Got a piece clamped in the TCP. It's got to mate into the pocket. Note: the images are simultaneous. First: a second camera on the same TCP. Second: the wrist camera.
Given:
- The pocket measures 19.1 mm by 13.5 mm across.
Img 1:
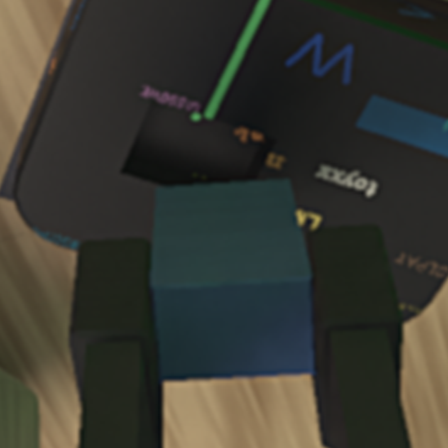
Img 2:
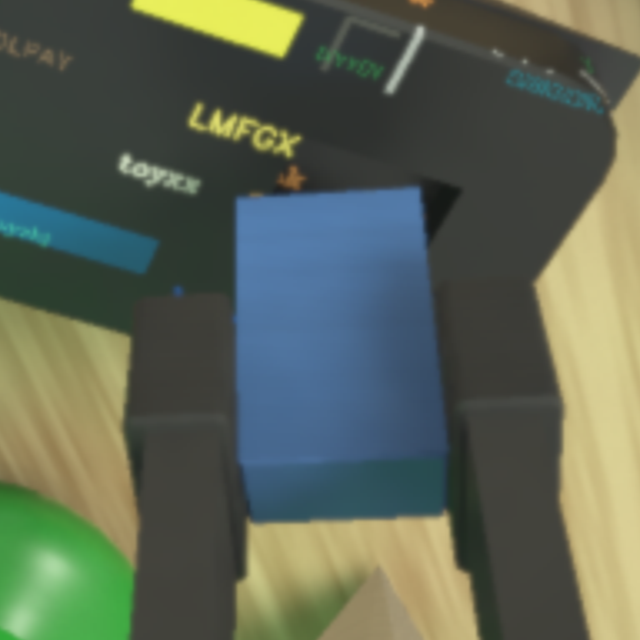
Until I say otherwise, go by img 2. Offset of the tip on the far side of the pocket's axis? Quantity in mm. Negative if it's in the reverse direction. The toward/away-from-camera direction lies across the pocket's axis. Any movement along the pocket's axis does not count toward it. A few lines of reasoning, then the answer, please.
Img 2: tip at (329, 227), pocket at (358, 207)
Img 1: tip at (225, 224), pocket at (197, 156)
Let g be the gap along the axis, d the offset away from img 2's camera, and s the offset to the right in img 2
s ≈ -3.2 mm
In img 2 it looks 1.8 mm out along the axis: 0.64 g + 0.77 d + 0.01 s = 1.8
In img 1 it looks 9.6 mm out along the axis: 0.58 g - 0.82 d + 0.01 s = 9.6
Solving: g = 9.2 mm, d = -5.3 mm
So: -5.3

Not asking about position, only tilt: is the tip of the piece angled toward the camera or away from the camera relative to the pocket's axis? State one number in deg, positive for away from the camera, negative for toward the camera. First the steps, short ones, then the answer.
If it were straight, the piece would be seen about 40° from end-on
It's seen about 54° from end-on
Its back end leans 54 - 40 = 14° away from the camera, so its tip points toward the camera
So: -14

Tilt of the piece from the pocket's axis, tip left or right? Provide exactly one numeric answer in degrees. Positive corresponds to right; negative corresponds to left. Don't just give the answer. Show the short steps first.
Tip at (329, 227)
20 mm back along its center line: (339, 400)
If it were straight, that would be at (336, 368)
The difference has a component of 1.4 px right
At about 10.77 px/mm, that's 1.4 / 10.77 = 0.1 mm
Its back end leans asin(0.1 / 20) = 0° that way
So: 0

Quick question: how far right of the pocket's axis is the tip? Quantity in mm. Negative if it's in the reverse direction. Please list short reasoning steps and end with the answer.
Tip at (329, 227), pocket at (358, 207)
Gap along the axis ≈ 9.3 mm
Pushed straight in, it lands at (326, 171)
Its miss has a component of 29.4 px left
Scale that way ≈ 9.19 px/mm
Offset = 29.4 / 9.19 = 3.2 mm
So: -3.2

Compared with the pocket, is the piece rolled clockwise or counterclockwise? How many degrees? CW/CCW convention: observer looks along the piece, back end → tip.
26° counterclockwise

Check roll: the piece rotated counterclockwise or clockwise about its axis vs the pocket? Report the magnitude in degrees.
26° counterclockwise
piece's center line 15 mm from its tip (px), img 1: (229, 274)
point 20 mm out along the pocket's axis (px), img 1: (203, 246)
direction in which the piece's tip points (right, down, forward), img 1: [0.05, -0.30, 0.95]
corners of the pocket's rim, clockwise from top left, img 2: (301, 136), (464, 188), (411, 274), (255, 226)
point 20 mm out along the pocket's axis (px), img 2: (367, 336)
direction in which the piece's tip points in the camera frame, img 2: [0.01, -0.75, 0.66]
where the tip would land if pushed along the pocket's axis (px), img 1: (221, 184)

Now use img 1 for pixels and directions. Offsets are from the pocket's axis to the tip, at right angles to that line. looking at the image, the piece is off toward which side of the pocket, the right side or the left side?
the right side

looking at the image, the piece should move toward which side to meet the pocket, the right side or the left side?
the left side
